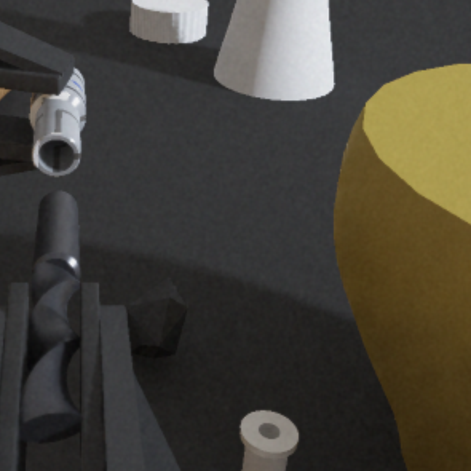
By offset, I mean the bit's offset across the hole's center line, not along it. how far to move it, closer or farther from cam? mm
farther, 2 mm

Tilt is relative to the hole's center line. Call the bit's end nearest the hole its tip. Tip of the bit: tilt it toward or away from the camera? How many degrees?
Toward, 12°

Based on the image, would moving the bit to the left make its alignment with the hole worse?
No
